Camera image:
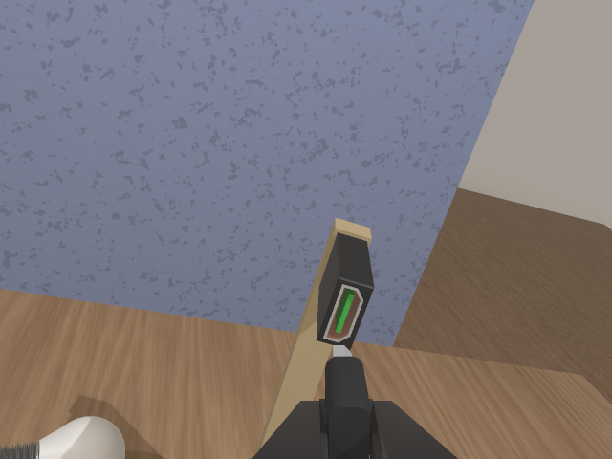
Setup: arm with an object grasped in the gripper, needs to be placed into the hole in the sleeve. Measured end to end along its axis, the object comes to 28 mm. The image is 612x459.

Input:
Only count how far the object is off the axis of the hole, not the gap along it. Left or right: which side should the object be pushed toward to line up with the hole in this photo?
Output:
right
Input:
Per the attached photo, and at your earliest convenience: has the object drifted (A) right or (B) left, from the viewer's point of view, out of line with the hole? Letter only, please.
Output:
B
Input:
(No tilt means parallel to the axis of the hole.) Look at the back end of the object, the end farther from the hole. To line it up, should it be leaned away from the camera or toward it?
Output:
Away
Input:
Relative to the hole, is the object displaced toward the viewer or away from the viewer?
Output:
Away from the viewer
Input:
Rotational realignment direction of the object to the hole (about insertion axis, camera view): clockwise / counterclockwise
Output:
clockwise
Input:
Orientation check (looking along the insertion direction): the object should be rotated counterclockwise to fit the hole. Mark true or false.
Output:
False
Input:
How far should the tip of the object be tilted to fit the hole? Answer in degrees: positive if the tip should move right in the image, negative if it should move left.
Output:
+2°
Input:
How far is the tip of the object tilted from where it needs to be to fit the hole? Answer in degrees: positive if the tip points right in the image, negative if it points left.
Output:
-2°
